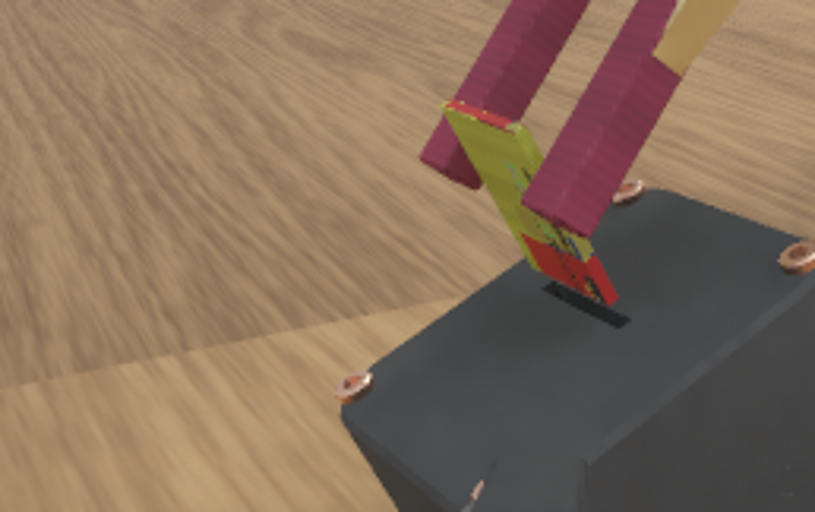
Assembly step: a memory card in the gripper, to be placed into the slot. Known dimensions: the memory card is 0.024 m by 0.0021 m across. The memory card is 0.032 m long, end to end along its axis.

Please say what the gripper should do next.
It's lined up and straight, so push it straight in.

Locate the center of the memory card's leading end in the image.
[574, 283]

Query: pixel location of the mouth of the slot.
[584, 304]

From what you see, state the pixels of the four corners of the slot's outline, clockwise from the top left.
[540, 289], [553, 280], [632, 319], [618, 329]

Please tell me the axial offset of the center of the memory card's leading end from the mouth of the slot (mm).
4.2 mm

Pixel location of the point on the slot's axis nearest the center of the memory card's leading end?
[574, 283]

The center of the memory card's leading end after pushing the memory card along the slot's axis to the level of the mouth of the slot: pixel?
[584, 303]
